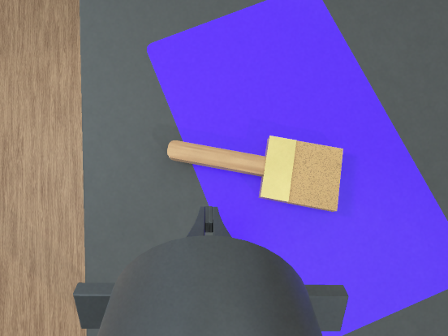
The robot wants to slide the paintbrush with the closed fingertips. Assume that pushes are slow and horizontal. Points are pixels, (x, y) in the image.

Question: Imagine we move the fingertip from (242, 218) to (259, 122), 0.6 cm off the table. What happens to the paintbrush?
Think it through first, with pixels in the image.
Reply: In the image, it goes mostly up.
The center of mass is at (271, 168).
The push's line passes left of the center of mass.
Pushing up, left of the center of mass, turns it clockwise.
Answer: It slides, and turns clockwise by about 40° (seen from above).
